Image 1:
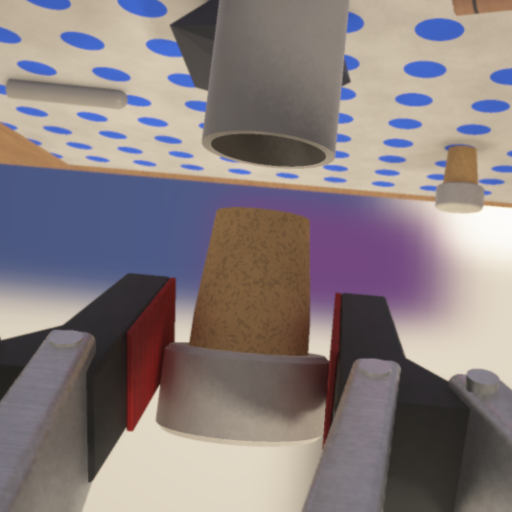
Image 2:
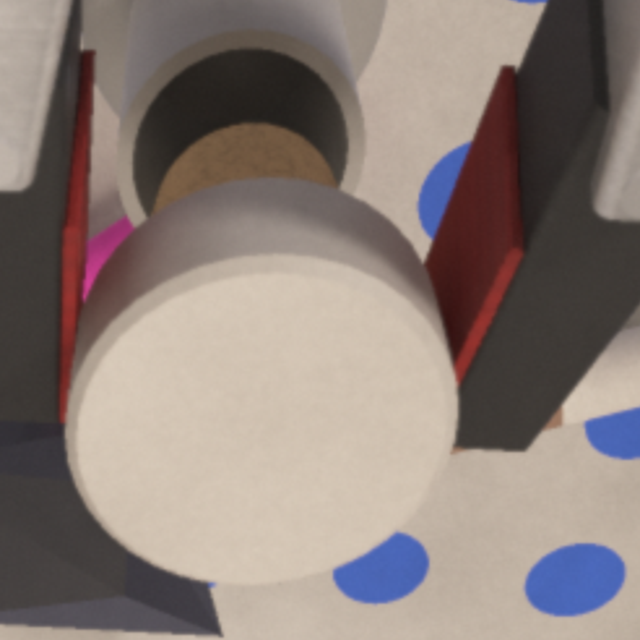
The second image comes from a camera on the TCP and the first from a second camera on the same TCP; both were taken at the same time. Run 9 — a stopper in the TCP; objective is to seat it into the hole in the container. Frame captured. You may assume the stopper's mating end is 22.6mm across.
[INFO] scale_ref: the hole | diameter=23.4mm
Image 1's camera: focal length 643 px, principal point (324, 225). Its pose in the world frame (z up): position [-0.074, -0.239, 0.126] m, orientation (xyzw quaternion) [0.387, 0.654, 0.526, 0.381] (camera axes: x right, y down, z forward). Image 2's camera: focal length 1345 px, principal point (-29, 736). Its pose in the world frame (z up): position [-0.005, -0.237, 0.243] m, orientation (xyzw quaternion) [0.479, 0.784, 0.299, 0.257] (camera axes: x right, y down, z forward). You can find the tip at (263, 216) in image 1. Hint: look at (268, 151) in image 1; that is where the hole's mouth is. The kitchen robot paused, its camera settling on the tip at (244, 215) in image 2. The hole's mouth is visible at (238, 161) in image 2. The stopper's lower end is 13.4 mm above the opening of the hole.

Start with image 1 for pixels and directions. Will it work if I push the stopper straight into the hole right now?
Yes. It's lined up and straight, so guide it straight in.
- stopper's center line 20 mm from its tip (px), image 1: (252, 317)
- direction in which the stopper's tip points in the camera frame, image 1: [0.09, -0.98, 0.15]
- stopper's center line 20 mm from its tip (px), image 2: (250, 313)
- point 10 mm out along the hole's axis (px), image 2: (240, 201)
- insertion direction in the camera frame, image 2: [0.12, -0.71, 0.69]
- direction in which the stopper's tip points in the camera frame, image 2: [0.12, -0.72, 0.69]
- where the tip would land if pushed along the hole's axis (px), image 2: (241, 160)
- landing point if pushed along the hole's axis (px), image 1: (270, 151)
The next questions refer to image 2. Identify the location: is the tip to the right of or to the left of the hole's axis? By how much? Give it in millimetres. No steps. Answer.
right, 0.3 mm
